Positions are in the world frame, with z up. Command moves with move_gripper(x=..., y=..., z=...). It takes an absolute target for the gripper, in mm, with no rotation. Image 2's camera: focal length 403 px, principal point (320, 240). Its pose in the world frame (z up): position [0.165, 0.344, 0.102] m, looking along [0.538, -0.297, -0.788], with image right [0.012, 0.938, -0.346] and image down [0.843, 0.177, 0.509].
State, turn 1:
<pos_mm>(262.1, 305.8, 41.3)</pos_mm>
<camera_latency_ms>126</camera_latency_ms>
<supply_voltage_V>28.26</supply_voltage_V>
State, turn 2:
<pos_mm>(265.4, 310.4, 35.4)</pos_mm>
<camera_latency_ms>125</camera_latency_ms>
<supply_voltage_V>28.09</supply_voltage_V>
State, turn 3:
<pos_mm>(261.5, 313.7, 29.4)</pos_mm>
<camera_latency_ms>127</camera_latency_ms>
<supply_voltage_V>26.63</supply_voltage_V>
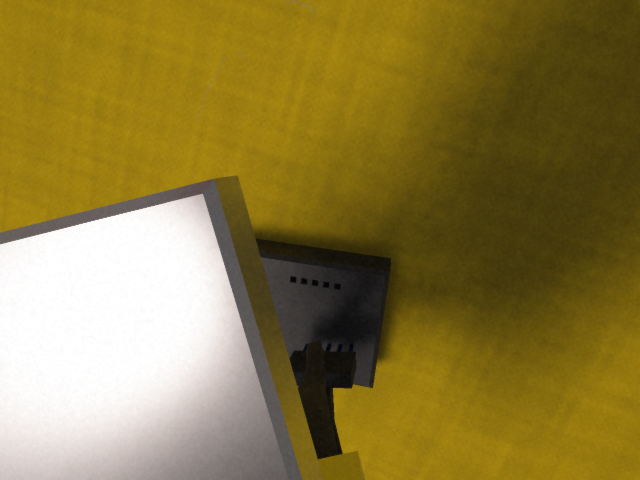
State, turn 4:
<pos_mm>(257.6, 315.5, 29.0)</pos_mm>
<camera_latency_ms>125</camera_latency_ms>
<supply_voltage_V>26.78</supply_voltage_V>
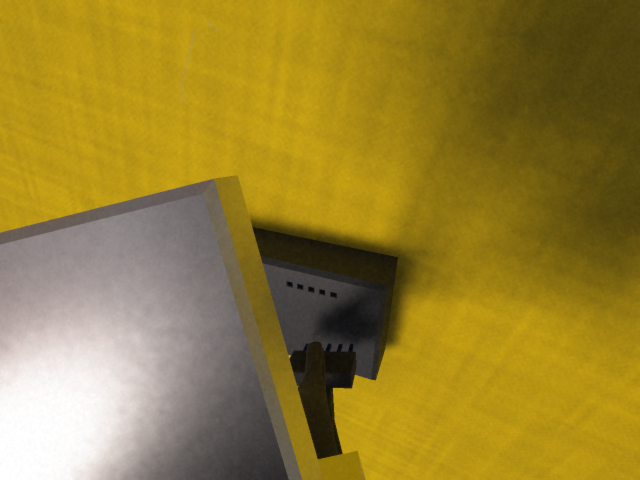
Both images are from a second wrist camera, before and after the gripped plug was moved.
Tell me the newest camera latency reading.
125 ms
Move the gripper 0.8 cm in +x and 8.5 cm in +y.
move_gripper(x=265.6, y=400.5, z=29.0)
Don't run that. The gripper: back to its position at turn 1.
move_gripper(x=262.1, y=305.8, z=41.3)
